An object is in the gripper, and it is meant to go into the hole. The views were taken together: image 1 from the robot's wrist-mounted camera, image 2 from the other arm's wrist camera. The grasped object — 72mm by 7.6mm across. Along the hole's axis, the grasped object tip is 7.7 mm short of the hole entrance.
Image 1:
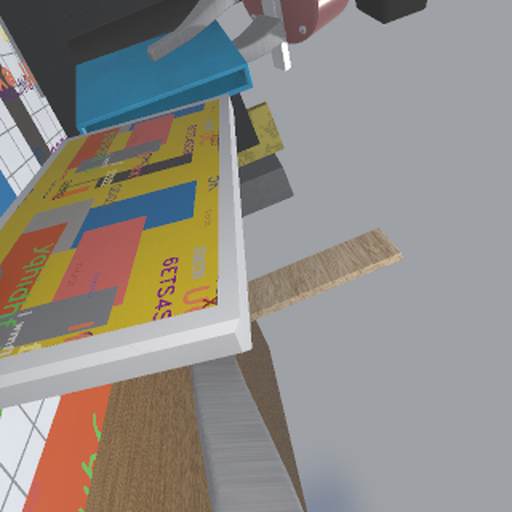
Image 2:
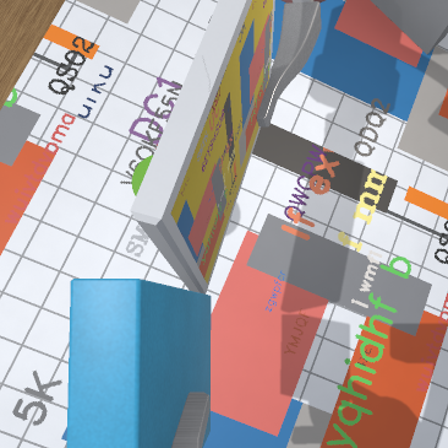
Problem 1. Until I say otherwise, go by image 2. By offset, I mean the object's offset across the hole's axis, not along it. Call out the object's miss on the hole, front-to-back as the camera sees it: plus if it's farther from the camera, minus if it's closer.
+9.8 mm

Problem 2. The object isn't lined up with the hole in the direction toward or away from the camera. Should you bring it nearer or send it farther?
Nearer

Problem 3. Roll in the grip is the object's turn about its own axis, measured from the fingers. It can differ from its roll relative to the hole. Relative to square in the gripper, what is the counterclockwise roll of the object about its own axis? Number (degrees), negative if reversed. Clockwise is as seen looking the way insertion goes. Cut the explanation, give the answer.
+15

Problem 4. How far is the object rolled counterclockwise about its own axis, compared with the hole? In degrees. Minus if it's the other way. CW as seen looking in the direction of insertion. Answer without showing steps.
+1

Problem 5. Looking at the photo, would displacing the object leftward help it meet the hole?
Yes

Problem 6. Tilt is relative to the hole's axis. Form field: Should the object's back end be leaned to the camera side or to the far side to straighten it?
The back end should be leaned 7° to the camera side.

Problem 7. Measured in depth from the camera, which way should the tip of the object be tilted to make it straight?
Away from the camera

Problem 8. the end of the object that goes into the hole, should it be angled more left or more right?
right

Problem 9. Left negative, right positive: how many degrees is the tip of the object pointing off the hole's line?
-18°
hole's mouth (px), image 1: (168, 106)
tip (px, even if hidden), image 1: (148, 123)
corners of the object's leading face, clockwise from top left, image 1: (68, 140), (226, 96), (229, 106), (73, 150)
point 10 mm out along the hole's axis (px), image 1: (172, 118)
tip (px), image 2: (178, 269)
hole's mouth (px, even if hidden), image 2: (168, 290)
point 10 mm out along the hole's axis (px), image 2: (168, 257)
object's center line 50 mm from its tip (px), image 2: (221, 148)
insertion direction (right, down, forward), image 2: [0.00, 1.00, -0.04]
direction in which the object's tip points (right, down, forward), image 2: [-0.25, 0.93, -0.25]
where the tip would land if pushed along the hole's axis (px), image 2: (178, 292)
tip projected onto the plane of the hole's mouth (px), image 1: (146, 113)

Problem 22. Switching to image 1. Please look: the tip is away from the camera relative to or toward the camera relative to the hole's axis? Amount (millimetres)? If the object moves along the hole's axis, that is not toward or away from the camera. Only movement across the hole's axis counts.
away, 0.8 mm

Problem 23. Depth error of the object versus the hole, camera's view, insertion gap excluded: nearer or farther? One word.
farther
